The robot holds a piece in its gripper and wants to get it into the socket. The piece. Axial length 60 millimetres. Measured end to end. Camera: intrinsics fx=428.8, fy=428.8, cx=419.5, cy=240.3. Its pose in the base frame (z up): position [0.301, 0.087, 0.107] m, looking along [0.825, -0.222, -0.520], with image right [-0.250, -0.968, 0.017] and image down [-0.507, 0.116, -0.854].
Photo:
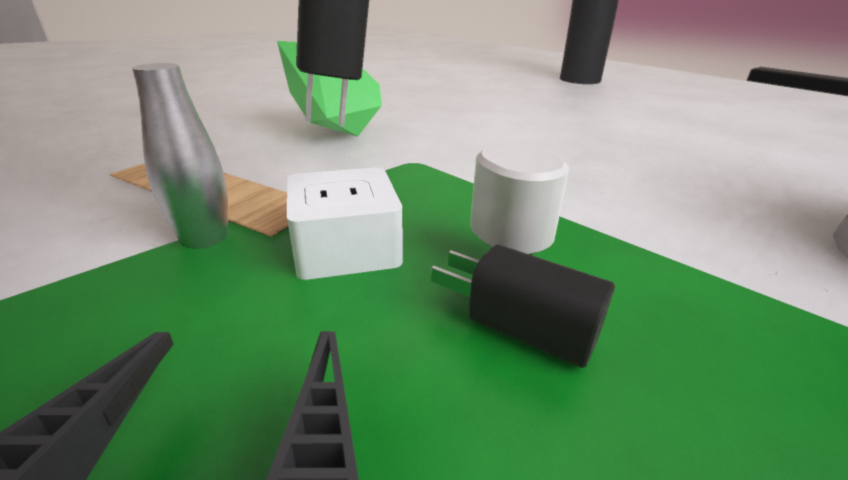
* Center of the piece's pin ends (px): (324,123)
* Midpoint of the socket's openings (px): (338,192)
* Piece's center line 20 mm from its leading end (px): (328,68)
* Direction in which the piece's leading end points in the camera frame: [-0.16, 0.90, 0.41]
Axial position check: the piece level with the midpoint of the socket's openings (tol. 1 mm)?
No
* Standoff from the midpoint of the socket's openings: 30.9 mm
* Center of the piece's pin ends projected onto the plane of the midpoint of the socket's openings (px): (331,195)
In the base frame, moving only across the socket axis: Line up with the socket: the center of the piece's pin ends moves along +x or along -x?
+x
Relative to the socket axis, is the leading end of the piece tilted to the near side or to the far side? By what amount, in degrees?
Near side, 5.2°
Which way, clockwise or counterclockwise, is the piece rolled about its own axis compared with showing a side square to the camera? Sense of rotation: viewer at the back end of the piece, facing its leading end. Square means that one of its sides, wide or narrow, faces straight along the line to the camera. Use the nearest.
Counterclockwise
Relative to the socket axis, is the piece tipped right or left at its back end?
Right
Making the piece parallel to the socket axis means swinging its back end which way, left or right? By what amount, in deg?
Left, 9.5°
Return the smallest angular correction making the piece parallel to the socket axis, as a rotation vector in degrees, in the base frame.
[-10, -5, 0]
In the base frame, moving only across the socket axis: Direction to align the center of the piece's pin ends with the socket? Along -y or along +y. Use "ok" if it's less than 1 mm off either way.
-y
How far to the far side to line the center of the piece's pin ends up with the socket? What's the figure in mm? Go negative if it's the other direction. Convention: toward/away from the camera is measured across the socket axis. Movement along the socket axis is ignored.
2.8
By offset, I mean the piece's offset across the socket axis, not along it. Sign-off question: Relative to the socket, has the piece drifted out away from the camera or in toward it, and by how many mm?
In toward the camera, 2.8 mm
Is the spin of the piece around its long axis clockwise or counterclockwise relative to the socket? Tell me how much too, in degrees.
Counterclockwise, 1.9°
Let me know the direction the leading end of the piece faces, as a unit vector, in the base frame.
[-0.08, 0.17, -0.98]
